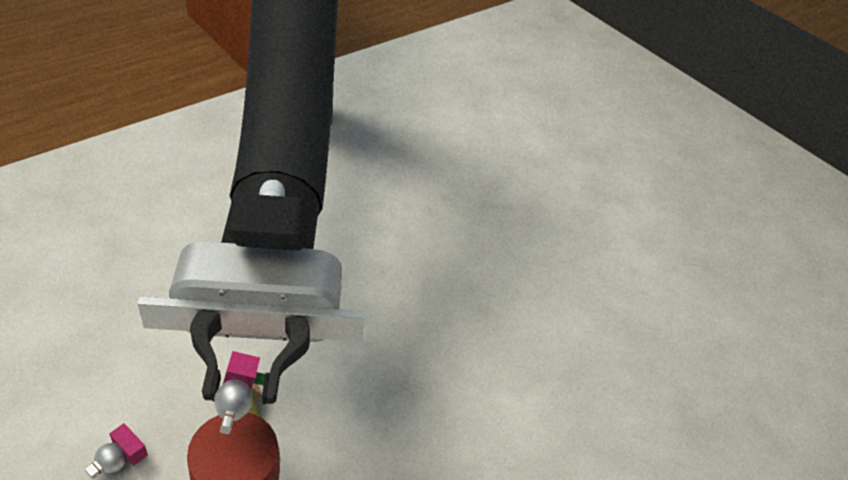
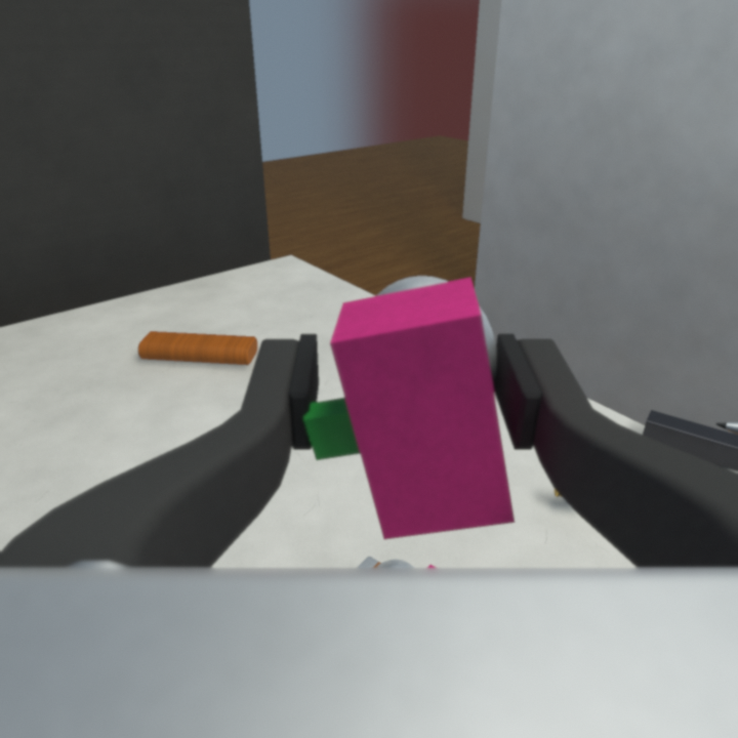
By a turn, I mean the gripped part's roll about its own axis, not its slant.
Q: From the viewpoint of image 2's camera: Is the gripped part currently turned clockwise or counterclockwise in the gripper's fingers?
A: Counterclockwise

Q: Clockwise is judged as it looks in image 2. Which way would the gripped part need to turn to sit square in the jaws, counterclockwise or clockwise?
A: Clockwise

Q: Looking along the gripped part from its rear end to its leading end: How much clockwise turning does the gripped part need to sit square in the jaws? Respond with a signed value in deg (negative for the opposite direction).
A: 13
